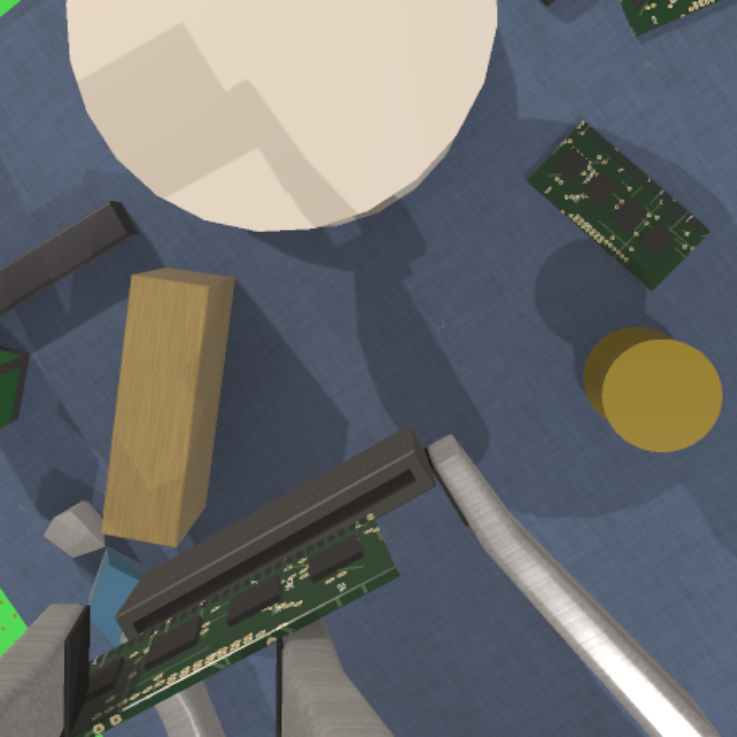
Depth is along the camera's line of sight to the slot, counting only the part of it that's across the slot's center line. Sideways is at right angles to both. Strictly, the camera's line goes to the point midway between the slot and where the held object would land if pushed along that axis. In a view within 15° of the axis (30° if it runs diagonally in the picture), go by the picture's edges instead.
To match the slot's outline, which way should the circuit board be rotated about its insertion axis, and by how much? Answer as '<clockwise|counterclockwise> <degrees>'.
counterclockwise 3

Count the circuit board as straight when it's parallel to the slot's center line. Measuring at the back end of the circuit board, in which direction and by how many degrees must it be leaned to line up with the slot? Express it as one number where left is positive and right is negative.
+5°

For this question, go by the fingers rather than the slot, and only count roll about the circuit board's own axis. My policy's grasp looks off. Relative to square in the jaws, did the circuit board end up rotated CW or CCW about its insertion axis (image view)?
CCW

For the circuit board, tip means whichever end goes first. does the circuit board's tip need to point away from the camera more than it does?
no

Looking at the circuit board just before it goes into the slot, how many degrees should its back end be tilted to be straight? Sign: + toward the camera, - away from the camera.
-5°

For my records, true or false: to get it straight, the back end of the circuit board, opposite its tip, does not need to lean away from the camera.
False

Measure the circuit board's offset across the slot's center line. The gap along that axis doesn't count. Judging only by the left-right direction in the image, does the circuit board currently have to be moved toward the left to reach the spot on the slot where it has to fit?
No

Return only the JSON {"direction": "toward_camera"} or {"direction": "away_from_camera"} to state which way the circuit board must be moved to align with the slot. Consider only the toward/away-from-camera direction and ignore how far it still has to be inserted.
{"direction": "toward_camera"}

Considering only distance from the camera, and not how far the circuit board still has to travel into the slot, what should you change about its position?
Move it closer to the camera

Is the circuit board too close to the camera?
No.
